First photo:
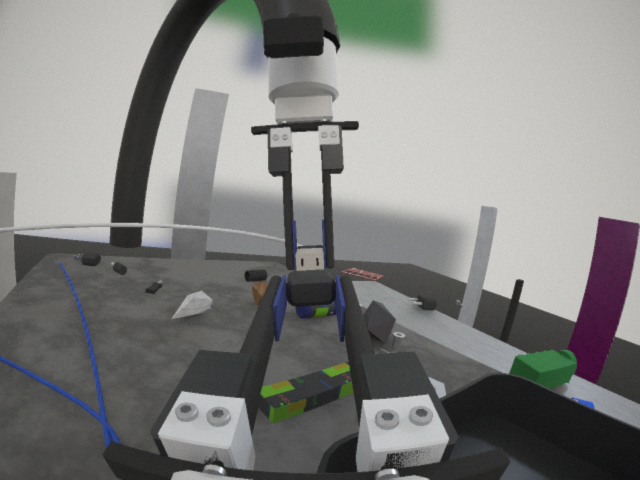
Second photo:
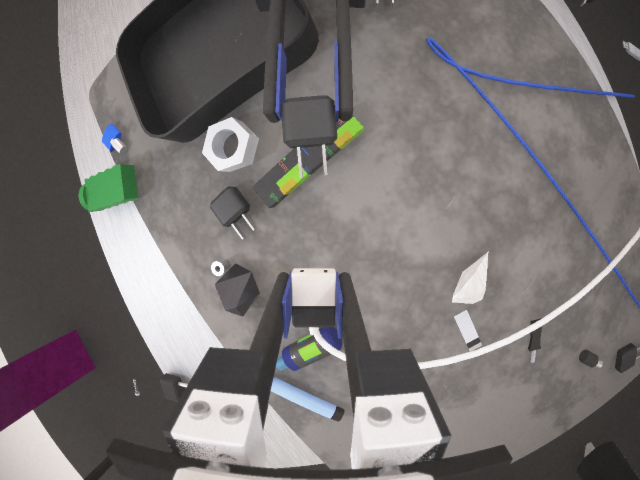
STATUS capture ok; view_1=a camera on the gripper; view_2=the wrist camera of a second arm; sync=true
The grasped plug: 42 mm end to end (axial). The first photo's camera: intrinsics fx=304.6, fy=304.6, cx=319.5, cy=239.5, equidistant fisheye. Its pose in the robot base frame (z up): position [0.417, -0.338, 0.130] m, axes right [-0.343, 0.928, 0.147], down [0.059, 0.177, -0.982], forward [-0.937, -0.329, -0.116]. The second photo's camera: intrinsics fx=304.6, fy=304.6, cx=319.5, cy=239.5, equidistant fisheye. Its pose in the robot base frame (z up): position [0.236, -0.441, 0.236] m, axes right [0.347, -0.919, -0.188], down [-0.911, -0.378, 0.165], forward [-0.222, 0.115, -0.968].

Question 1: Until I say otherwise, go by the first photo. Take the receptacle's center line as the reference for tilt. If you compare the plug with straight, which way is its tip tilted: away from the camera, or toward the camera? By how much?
Away from the camera, 7.3 degrees

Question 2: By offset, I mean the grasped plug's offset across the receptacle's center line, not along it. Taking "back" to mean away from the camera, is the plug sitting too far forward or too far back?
too far forward

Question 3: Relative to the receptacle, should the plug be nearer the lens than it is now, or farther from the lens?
Farther

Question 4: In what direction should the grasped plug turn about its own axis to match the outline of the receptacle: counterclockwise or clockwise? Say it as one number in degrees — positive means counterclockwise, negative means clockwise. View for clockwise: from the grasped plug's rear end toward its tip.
0.1
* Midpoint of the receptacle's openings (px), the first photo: (309, 262)
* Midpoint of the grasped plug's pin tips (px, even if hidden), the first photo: (307, 276)
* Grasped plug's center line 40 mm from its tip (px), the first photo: (311, 292)
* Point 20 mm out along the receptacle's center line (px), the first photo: (309, 269)
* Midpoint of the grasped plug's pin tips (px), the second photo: (313, 176)
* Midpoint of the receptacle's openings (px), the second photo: (313, 271)
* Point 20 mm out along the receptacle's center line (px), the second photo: (313, 233)
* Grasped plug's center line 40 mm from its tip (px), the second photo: (307, 102)
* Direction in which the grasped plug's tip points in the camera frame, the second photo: [0.08, 0.98, 0.19]
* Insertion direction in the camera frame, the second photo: [0.00, 1.00, 0.08]
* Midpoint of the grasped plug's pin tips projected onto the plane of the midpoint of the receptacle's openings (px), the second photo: (313, 272)
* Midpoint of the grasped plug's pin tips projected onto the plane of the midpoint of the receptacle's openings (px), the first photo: (309, 257)

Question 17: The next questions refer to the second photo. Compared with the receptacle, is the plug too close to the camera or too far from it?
Too close

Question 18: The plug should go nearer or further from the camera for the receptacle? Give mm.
Further, 4.3 mm.
